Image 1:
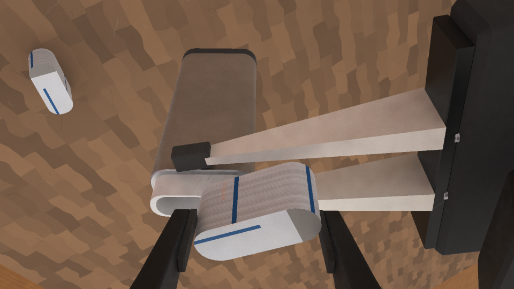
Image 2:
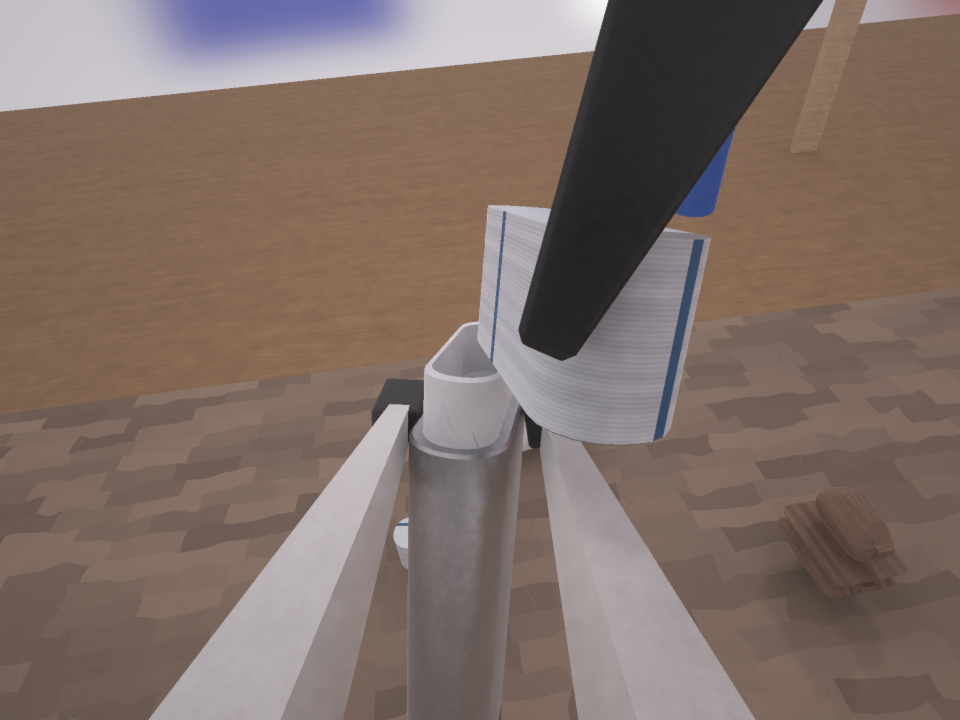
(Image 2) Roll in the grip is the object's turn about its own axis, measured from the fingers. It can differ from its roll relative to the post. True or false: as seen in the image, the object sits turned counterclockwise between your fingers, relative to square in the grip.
True

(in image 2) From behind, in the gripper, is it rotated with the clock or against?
against

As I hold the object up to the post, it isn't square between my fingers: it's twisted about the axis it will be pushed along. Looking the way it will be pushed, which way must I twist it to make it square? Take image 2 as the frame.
Clockwise

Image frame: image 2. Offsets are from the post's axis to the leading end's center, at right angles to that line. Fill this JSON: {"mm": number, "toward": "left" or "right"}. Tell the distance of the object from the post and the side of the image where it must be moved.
{"mm": 13.9, "toward": "left"}

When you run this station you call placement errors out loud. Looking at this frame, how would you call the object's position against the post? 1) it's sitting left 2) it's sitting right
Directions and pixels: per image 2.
2

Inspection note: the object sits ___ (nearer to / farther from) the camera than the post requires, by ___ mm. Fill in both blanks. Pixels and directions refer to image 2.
Nearer to, 26.3 mm

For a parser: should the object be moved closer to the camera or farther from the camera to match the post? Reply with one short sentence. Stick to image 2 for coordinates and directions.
It should be moved farther from the camera.

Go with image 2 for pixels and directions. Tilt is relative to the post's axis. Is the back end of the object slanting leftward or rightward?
It slants rightward.

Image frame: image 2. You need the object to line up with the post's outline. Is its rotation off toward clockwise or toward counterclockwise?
It's off toward counterclockwise.
